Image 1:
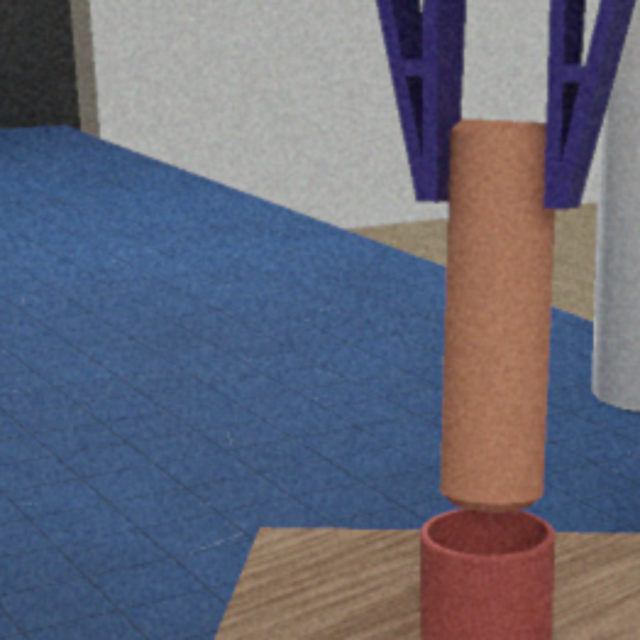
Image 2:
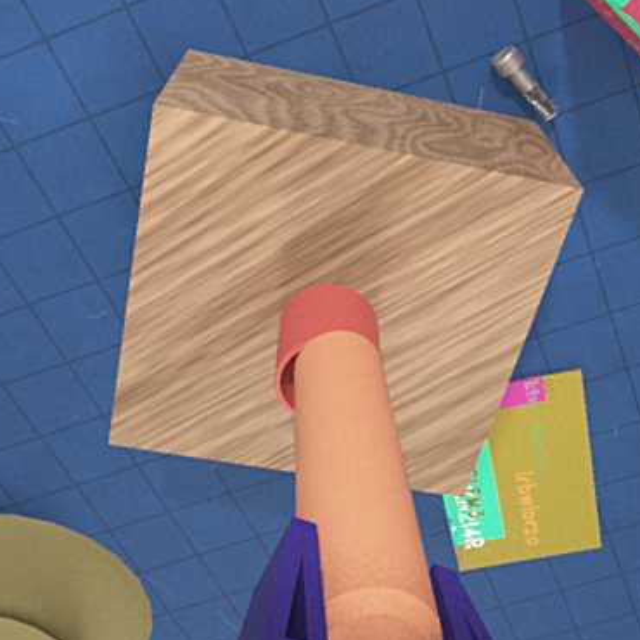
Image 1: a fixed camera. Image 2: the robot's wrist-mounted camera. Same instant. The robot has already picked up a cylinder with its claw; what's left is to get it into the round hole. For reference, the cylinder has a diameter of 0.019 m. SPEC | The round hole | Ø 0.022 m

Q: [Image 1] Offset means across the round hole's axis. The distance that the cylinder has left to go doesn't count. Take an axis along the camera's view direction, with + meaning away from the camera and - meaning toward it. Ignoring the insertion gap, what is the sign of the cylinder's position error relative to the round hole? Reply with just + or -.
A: +
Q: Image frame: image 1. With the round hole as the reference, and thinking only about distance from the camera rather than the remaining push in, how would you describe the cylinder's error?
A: Further from the camera than the target
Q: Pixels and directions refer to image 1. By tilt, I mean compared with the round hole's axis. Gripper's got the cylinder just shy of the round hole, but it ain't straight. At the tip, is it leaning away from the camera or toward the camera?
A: Toward
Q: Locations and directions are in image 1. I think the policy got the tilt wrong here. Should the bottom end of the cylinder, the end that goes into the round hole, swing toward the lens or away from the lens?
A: away
